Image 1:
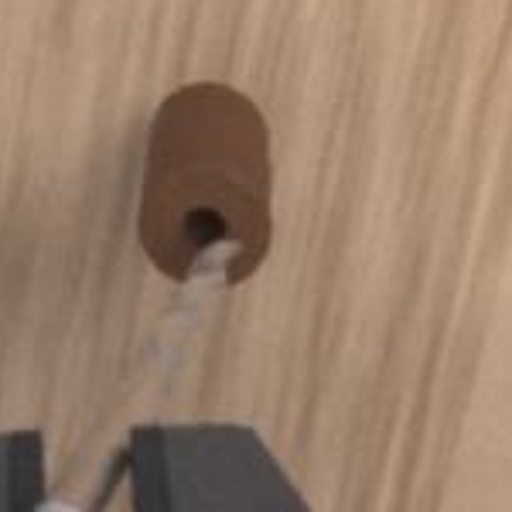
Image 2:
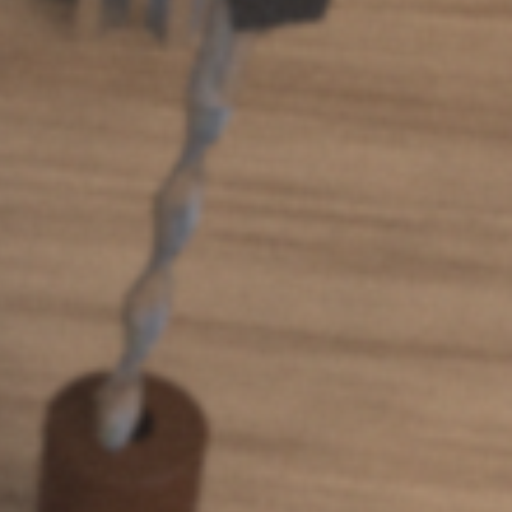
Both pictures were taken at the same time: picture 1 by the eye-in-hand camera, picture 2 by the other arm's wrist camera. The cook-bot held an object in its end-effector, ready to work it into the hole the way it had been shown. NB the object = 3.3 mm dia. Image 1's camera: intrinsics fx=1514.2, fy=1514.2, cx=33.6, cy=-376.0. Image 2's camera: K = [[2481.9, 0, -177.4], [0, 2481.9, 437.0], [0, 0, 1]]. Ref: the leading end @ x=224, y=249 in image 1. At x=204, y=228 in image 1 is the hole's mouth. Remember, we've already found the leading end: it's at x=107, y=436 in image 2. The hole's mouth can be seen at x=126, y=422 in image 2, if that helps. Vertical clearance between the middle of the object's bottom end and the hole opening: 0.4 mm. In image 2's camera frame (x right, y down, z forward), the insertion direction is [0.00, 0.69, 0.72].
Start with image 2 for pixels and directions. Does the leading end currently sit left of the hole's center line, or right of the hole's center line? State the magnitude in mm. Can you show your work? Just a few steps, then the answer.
Leading end at x=107, y=436, hole at x=126, y=422
Gap along the axis ≈ 0.4 mm
Pushed straight in, it lands at x=106, y=440
Its miss has a component of 17.7 px left
Scale that way ≈ 14.36 px/mm
Offset = 17.7 / 14.36 = 1.2 mm
So: 1.2 mm left

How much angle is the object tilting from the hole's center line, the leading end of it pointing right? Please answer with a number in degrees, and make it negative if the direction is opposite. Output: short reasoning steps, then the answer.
Leading end at x=107, y=436
30 mm back along its center line: x=223, y=55
If it were straight, that would be at x=145, y=96
The difference has a component of 73.8 px right
At about 16.28 px/mm, that's 73.8 / 16.28 = 4.5 mm
Its back end leans asin(4.5 / 30) = 9° that way, so its leading end points left
So: -9

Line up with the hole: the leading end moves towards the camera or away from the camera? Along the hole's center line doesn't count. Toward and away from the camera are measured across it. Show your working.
Image 2: leading end at x=107, y=436, hole at x=126, y=422
Image 1: leading end at x=224, y=249, hole at x=204, y=228
Let g be the gap along the axis, d the offset away from image 2's camera, and s the offset to the right in image 2
s ≈ -1.2 mm
In image 2 it looks -1.1 mm out along the axis: 0.7 g + 0.71 d = -1.1
In image 1 it looks 1.8 mm across the axis (right is positive): -0.99 d + 0.12 s = 1.8
Solving: g = 0.4 mm, d = -2.0 mm
So: Away

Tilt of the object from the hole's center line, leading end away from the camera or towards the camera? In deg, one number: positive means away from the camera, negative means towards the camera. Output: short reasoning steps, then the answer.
Leading end at x=107, y=436
30 mm back along its center line: x=223, y=55
If it were straight, that would be at x=145, y=96
The difference has a component of 60.8 px away from the camera
At about 9.96 px/mm, that's 60.8 / 9.96 = 6.1 mm
Its back end leans asin(6.1 / 30) = 12° that way, so its leading end points towards the camera
So: -12
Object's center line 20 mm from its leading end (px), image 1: x=172, y=338
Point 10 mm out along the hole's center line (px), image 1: x=200, y=293
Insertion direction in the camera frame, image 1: [0.14, -0.12, 0.98]
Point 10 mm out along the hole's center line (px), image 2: x=138, y=319
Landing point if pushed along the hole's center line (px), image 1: x=224, y=247

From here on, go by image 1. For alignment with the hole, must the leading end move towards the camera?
Yes

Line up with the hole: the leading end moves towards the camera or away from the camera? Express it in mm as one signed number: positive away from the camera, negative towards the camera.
-1.5
